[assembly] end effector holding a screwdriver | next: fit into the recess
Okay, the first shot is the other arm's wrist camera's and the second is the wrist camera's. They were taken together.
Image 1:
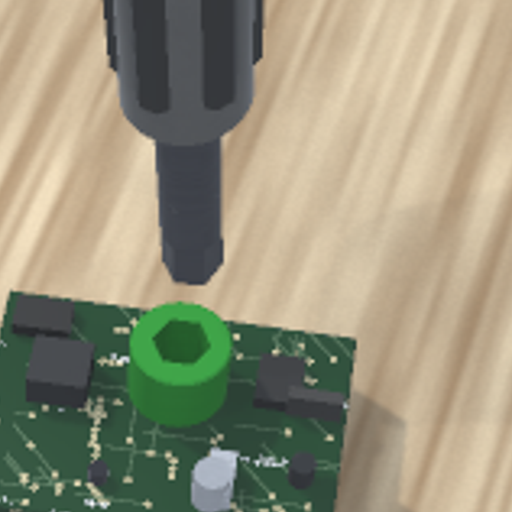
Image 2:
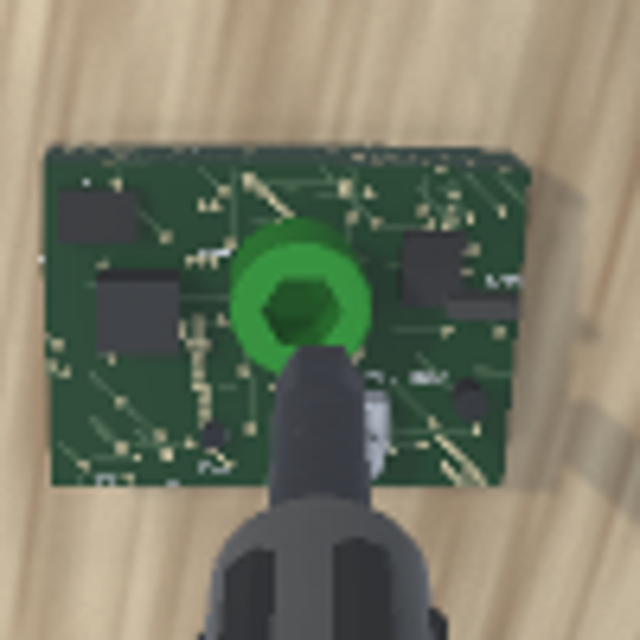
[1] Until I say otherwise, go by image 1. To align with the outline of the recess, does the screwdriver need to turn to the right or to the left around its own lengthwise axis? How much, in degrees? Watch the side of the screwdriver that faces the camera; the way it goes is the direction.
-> left, 2°

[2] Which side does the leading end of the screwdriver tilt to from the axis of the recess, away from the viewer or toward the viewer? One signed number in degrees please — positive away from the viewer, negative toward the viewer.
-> 5

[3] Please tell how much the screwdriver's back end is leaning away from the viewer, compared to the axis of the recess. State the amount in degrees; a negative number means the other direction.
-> -5

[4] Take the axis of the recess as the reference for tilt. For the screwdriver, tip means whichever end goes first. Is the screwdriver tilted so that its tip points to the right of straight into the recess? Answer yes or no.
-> yes

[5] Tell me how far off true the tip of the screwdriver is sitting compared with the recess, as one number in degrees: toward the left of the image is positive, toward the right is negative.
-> -4°
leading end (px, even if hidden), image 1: (192, 264)
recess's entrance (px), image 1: (181, 342)
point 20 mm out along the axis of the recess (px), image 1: (189, 263)
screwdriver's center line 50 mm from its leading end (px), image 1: (184, 40)
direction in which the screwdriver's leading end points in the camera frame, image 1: [0.10, 0.37, 0.92]
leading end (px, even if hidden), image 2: (320, 377)
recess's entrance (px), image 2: (302, 312)
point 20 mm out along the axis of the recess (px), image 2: (314, 370)
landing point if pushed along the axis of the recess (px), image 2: (306, 316)
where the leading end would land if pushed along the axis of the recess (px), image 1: (184, 345)
